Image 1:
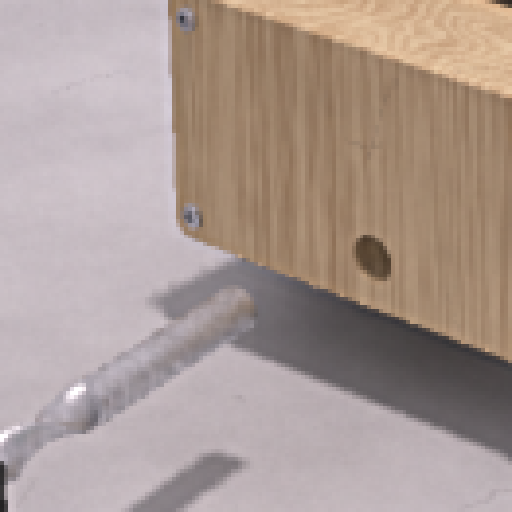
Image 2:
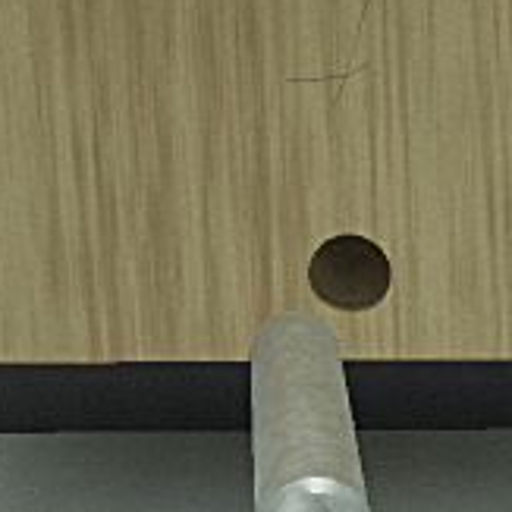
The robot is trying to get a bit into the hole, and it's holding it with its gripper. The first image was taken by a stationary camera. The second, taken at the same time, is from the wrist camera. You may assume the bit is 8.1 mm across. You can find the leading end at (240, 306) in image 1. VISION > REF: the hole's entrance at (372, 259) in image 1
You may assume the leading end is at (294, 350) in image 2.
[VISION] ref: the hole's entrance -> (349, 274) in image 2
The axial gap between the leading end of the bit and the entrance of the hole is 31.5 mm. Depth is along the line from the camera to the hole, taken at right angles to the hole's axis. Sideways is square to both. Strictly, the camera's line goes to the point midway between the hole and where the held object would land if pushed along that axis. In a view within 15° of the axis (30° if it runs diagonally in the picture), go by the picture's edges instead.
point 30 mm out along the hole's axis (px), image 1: (254, 316)
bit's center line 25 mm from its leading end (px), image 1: (153, 362)
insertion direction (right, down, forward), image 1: [0.62, -0.28, 0.73]
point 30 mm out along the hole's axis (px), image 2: (317, 363)
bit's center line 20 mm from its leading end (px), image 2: (302, 424)
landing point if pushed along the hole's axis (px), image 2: (331, 258)
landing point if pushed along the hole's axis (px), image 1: (364, 247)
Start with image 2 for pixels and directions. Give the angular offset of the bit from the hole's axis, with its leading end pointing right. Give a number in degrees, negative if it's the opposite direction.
-8
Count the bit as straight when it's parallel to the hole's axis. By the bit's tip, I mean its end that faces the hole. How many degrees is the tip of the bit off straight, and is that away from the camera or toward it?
4°, away from the camera
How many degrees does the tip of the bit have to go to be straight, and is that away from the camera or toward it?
4°, toward the camera
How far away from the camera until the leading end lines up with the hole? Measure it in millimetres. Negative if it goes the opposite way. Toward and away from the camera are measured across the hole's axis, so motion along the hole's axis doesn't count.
1
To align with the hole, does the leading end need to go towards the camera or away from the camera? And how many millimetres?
1 mm away
